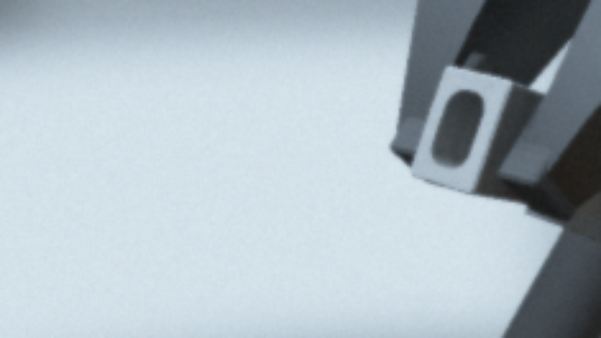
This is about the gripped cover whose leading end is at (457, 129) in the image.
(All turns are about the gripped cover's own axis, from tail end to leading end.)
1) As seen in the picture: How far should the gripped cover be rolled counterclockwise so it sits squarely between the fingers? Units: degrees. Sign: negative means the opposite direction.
+2
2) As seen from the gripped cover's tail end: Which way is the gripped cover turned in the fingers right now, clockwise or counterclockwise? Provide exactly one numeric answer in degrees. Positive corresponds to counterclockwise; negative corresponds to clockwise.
+2
